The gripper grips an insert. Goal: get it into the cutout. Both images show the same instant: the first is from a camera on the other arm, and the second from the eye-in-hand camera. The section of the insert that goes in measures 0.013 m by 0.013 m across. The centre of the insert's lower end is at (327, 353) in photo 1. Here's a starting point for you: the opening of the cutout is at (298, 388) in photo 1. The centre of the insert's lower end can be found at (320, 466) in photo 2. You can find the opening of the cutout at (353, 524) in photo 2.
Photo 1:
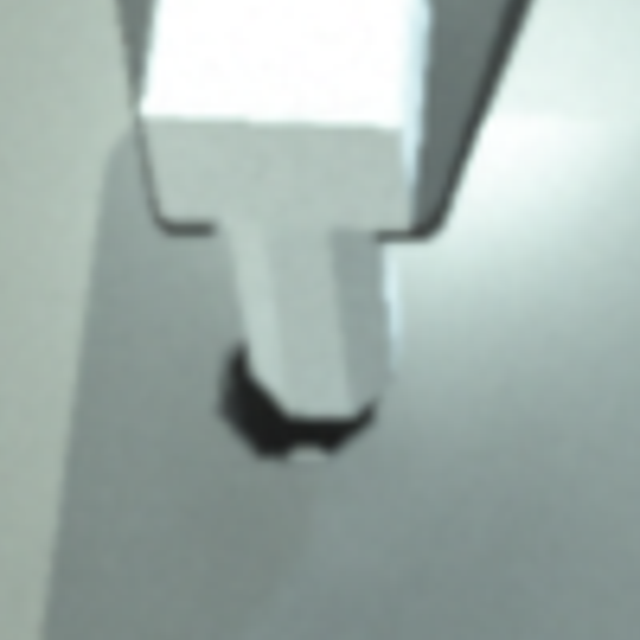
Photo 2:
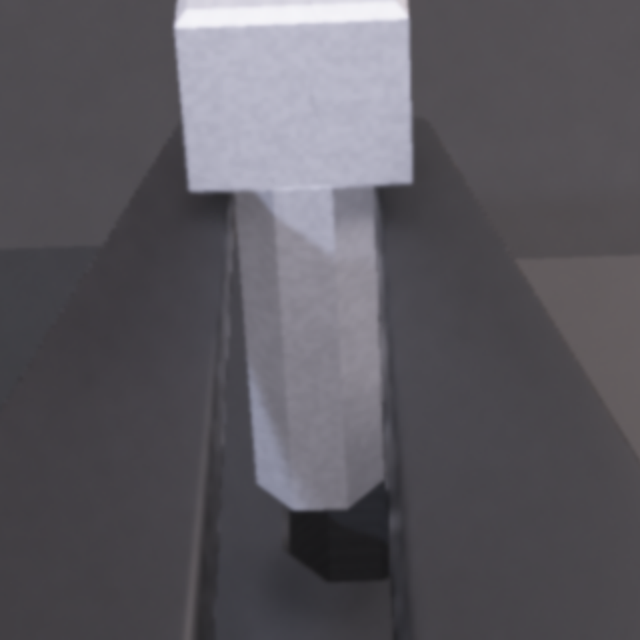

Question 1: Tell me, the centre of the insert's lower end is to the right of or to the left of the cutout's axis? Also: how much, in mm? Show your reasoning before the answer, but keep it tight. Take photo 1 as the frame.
Tip at (327, 353), cutout at (298, 388)
Gap along the axis ≈ 8.1 mm
Pushed straight in, it lands at (333, 392)
Its miss has a component of 33.3 px to the right
Scale that way ≈ 10.74 px/mm
Offset = 33.3 / 10.74 = 3.1 mm
Final answer: 3.1 mm right
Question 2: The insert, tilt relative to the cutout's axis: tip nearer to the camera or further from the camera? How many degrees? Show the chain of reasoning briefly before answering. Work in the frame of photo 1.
If it were straight, the insert would be seen about 27° from end-on
It's seen about 26° from end-on
Its top leans 27 - 26 = 1° nearer to the camera, so its tip points further from the camera
Final answer: 1 degree further
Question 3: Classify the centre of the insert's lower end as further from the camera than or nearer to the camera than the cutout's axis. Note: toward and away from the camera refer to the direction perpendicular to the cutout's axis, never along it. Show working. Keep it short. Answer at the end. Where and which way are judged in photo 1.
Photo 1: tip at (327, 353), cutout at (298, 388)
Photo 2: tip at (320, 466), cutout at (353, 524)
Let g be the gap along the axis, d the offset away from photo 1's camera, and s the offset to the right in photo 1
s ≈ 3.1 mm
In photo 1 it looks 2.7 mm out along the axis: 0.44 g + 0.9 d - 0.01 s = 2.7
In photo 2 it looks 5.8 mm out along the axis: 0.68 g - 0.71 d - 0.16 s = 5.8
Solving: g = 8.2 mm, d = -1.0 mm
Final answer: nearer
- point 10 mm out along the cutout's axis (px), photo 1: (291, 339)
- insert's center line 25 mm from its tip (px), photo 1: (310, 222)
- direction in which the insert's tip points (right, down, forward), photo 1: [0.07, 0.54, 0.84]
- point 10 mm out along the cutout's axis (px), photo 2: (351, 453)
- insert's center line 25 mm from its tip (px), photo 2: (309, 275)
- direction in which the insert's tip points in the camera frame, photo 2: [0.05, 0.89, 0.45]
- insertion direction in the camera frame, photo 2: [0.04, 0.89, 0.46]
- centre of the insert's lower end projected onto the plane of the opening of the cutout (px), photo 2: (323, 523)
